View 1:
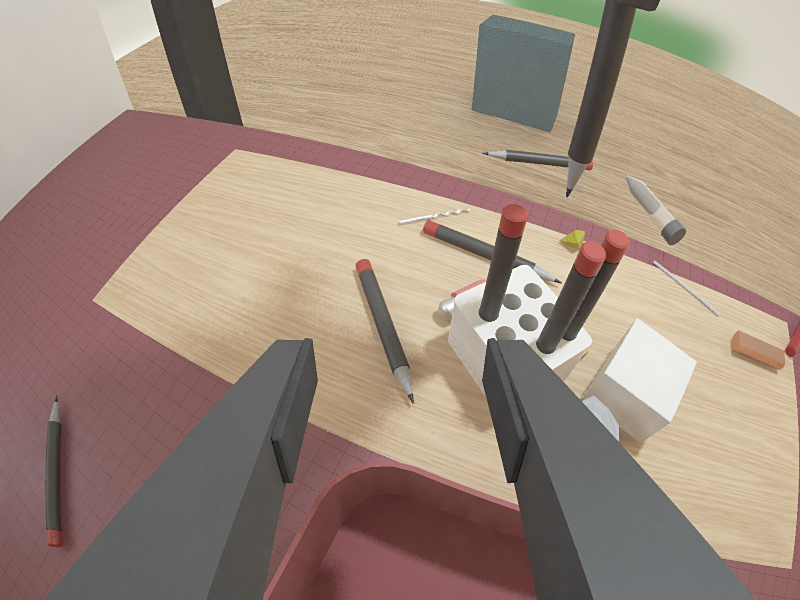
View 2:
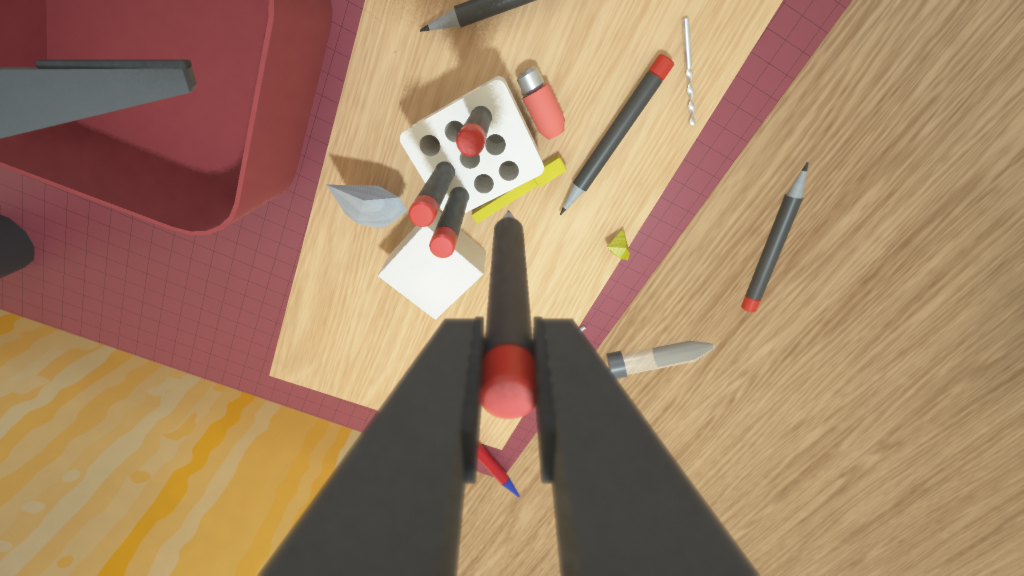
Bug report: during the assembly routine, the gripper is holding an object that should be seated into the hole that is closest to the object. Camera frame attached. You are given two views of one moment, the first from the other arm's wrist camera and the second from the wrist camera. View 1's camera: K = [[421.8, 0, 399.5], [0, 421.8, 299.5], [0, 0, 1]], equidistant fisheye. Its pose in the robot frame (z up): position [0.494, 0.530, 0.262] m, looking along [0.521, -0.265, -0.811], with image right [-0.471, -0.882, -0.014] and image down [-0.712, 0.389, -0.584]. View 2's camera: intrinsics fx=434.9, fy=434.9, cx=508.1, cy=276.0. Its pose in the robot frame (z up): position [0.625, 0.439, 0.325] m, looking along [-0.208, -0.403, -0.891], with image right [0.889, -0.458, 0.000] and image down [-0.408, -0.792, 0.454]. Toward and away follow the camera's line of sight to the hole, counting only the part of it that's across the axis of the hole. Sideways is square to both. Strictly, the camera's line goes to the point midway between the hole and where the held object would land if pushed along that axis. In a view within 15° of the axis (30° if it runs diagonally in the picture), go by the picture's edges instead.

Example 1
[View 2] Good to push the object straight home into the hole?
Yes. It's lined up and straight, so push it straight in.

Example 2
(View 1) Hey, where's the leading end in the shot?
(567, 196)

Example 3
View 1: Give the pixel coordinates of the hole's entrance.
(533, 290)

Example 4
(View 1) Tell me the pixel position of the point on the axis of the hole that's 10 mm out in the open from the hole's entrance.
(536, 281)

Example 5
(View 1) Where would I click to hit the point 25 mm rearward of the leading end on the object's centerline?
(579, 157)

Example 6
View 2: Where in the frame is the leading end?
(508, 211)

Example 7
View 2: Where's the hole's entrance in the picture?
(508, 170)

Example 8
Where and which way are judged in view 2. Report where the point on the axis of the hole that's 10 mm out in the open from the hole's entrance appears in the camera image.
(508, 174)

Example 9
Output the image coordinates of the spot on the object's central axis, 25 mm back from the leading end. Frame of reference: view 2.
(508, 230)

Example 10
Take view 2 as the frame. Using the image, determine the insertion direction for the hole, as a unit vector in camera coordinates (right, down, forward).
[0.00, -0.45, 0.89]

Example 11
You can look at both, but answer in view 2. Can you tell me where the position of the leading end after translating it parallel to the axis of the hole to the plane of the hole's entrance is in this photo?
(508, 170)

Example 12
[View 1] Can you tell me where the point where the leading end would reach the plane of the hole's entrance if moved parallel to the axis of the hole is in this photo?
(533, 290)
